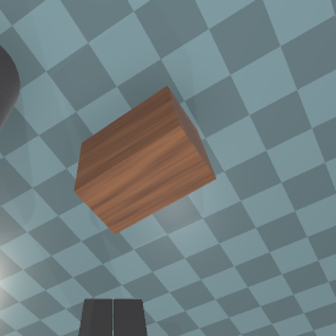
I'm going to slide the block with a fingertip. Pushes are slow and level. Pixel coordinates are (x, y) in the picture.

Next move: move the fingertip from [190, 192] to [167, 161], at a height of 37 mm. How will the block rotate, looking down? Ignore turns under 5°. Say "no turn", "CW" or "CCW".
CCW
